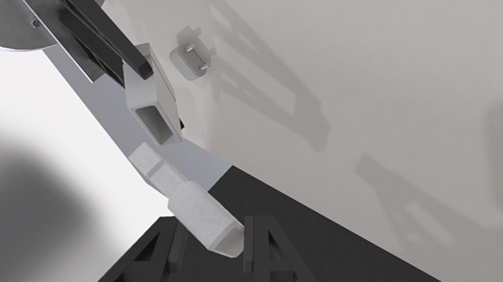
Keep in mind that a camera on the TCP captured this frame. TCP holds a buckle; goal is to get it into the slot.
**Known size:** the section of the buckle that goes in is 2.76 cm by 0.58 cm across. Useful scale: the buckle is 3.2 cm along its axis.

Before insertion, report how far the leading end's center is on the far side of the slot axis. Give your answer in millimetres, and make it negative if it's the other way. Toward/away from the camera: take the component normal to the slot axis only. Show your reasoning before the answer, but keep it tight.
Leading end at (153, 163), slot at (158, 127)
Gap along the axis ≈ 25.5 mm
Pushed straight in, it lands at (143, 86)
Its miss has a component of 41.3 px nearer to the camera
Scale that way ≈ 1.65 px/mm
Offset = 41.3 / 1.65 = 25.0 mm
=> -25.0

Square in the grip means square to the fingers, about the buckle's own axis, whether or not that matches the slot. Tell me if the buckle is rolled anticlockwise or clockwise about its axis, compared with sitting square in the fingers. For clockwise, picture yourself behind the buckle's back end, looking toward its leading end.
anticlockwise

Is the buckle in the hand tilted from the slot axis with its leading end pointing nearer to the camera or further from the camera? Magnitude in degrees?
further, 6°

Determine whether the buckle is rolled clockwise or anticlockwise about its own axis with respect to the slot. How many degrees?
anticlockwise, 4°

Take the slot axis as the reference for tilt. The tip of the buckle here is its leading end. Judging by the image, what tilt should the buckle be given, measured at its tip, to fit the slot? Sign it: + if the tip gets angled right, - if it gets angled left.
33°

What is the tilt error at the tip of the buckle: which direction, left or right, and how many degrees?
Left, 33°
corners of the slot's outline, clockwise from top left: (133, 109), (154, 104), (178, 141), (160, 145)
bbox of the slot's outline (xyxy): [133, 104, 178, 145]
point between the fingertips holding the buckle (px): (217, 222)
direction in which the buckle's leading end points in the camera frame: [-0.72, -0.63, 0.28]
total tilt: 34°
